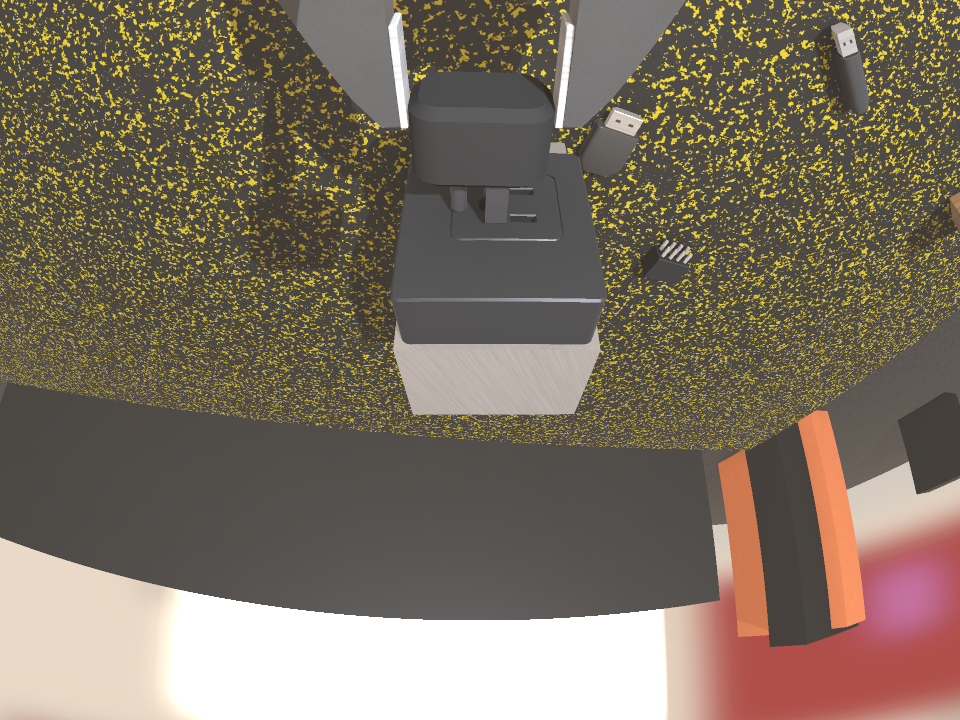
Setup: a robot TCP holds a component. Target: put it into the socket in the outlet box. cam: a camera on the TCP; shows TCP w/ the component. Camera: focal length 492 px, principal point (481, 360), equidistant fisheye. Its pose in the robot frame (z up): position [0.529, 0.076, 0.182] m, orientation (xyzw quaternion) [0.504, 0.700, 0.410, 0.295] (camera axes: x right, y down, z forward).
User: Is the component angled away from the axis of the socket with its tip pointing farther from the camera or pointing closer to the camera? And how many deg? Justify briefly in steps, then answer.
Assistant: Tip at (478, 207)
30 mm back along its center line: (480, 124)
If it were straight, that would be at (477, 126)
The difference has a component of 1.7 px farther from the camera
At about 2.02 px/mm, that's 1.7 / 2.02 = 0.8 mm
Its tail end leans asin(0.8 / 30) = 2° that way, so its tip points closer to the camera
=> 2° closer

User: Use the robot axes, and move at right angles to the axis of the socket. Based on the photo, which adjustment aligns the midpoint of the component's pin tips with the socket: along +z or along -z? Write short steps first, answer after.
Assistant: Move right ≈ 8.4 mm, along [-0.32, 0.95, 0.03]
Move farther from the camera ≈ 3.6 mm, along [-0.01, 0.03, -1.00]
z: 8.4 × 0.03 + 3.6 × -1.0 = -3.3 mm
=> -z

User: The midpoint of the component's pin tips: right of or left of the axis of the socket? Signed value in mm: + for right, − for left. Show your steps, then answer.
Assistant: Tip at (478, 207), socket at (505, 204)
Gap along the axis ≈ 1.5 mm
Pushed straight in, it lands at (478, 211)
Its miss has a component of 27.2 px left
Scale that way ≈ 3.24 px/mm
Offset = 27.2 / 3.24 = 8.4 mm
=> -8.4

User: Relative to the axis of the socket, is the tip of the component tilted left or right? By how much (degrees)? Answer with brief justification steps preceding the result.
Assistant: Tip at (478, 207)
30 mm back along its center line: (480, 124)
If it were straight, that would be at (477, 126)
The difference has a component of 3.2 px right
At about 3.81 px/mm, that's 3.2 / 3.81 = 0.8 mm
Its tail end leans asin(0.8 / 30) = 2° that way, so its tip points left
=> 2° left

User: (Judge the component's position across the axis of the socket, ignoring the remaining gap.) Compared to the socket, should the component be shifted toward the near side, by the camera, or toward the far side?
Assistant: Toward the far side, 3.6 mm.

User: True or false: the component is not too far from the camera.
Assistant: True

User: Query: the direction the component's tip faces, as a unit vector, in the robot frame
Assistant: [0.96, 0.29, 0.03]

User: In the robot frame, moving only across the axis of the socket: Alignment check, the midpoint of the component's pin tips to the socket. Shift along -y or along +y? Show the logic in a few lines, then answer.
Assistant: Move right ≈ 8.4 mm, along [-0.32, 0.95, 0.03]
Move farther from the camera ≈ 3.6 mm, along [-0.01, 0.03, -1.00]
y: 8.4 × 0.95 + 3.6 × 0.03 = 8.1 mm
=> +y
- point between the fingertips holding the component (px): (481, 118)
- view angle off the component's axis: 49°
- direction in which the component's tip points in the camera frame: [-0.03, 0.51, 0.86]
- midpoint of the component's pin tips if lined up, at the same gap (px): (505, 200)
